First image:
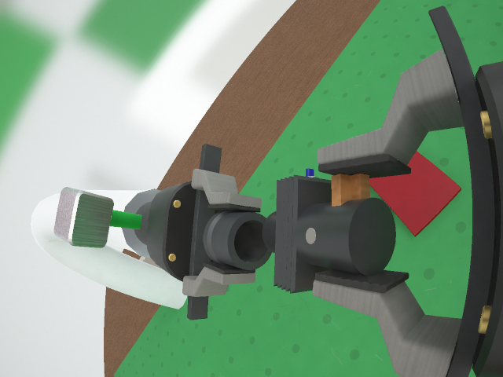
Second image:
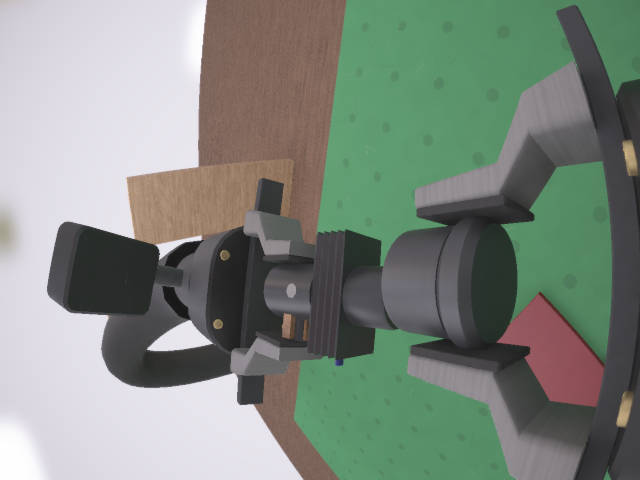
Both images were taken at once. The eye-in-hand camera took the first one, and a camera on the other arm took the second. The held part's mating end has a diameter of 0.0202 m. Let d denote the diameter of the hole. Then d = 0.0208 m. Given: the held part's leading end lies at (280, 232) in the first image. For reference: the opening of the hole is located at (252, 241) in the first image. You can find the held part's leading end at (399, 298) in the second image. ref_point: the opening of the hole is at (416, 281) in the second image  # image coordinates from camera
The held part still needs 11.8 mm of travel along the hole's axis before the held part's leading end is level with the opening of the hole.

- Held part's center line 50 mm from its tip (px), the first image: (366, 236)
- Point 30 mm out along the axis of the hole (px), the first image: (299, 248)
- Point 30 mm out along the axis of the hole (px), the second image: (347, 278)
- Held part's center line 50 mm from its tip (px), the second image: (290, 290)
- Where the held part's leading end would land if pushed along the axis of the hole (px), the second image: (430, 301)
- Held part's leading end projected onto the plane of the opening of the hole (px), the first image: (264, 230)
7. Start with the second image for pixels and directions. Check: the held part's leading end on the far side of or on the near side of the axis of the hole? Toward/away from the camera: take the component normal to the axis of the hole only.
Far side
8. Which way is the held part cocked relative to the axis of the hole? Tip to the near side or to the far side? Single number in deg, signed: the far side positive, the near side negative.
13.0
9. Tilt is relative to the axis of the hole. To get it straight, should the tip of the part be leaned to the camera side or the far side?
Lean it 13.0° to the camera side.
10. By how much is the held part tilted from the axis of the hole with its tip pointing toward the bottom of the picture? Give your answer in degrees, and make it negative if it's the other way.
-1.1
